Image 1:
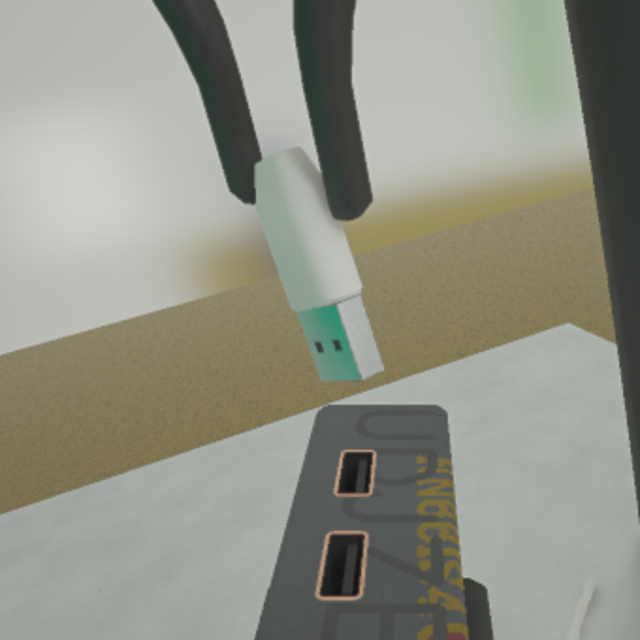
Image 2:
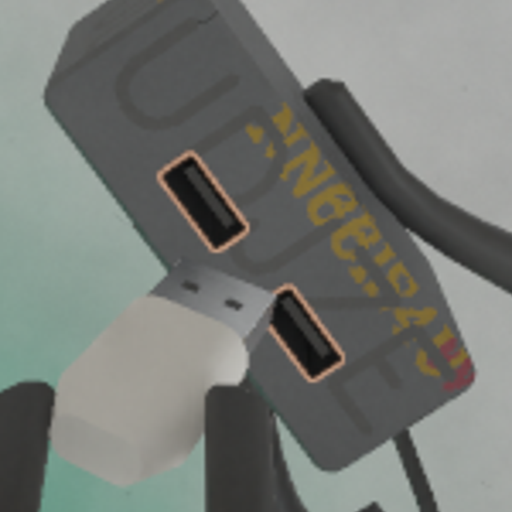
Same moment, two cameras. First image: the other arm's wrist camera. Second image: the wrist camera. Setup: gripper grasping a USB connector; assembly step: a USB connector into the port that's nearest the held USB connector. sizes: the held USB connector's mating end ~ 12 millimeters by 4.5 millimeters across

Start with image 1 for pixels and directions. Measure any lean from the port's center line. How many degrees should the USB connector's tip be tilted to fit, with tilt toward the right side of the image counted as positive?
-16°
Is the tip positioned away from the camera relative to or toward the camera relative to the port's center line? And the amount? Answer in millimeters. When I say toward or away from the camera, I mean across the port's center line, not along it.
Toward, 3.9 mm
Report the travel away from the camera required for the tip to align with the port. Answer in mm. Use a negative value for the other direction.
+3.9
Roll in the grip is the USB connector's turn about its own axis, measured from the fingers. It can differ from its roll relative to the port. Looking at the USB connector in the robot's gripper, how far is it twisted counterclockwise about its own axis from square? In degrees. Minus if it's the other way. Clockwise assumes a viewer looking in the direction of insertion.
-12
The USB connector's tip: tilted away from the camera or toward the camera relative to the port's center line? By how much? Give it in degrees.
Toward, 14°
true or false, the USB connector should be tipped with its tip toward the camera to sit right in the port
false
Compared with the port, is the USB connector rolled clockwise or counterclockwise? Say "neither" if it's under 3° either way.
Counterclockwise
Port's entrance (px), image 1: (356, 472)
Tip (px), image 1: (352, 376)
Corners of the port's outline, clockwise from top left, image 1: (344, 451), (373, 451), (369, 494), (336, 494)
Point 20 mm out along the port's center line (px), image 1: (352, 363)
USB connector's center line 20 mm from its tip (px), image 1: (309, 250)
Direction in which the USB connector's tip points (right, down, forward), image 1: [0.30, 0.94, 0.14]
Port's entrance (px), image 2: (203, 202)
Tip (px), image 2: (225, 291)
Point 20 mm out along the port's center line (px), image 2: (204, 268)
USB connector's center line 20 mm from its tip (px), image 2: (157, 374)
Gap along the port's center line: 19.7 mm
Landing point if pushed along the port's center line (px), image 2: (222, 224)
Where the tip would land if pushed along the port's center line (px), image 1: (356, 485)
